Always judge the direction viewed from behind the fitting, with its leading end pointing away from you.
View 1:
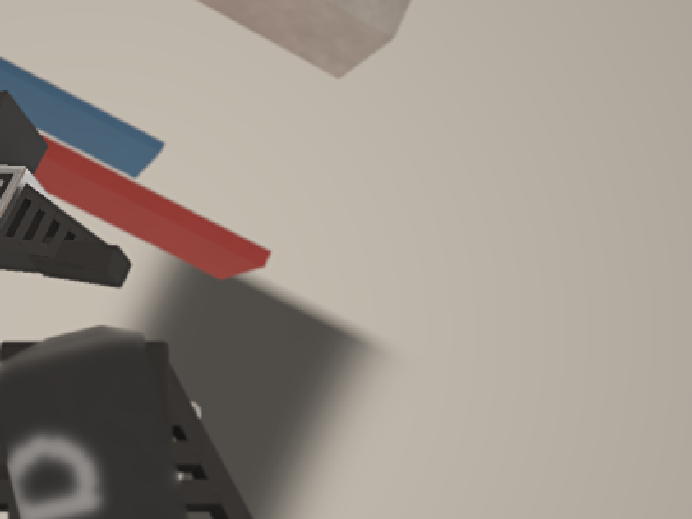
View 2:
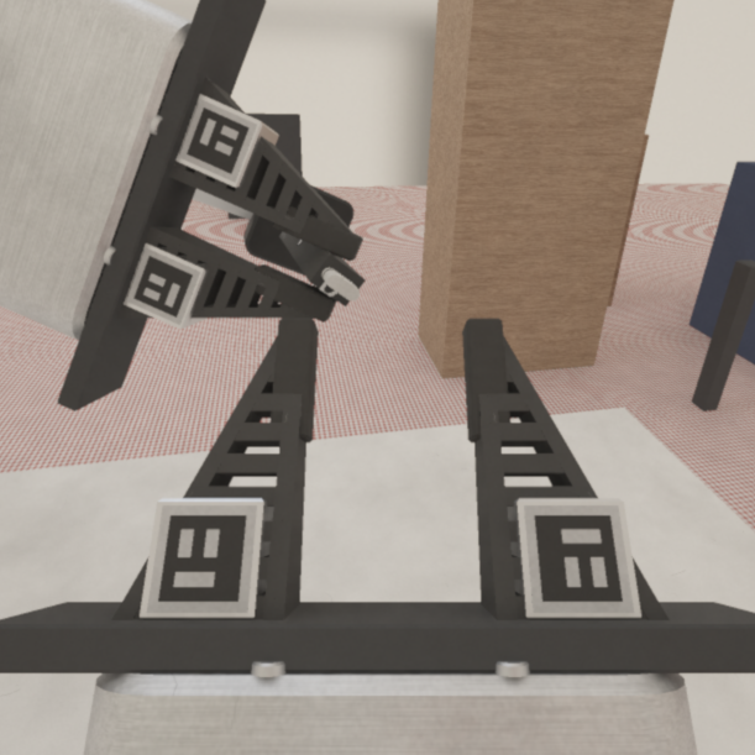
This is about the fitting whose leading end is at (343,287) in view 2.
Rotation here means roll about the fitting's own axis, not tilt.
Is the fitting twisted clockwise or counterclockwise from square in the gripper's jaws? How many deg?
Counterclockwise, 14 degrees
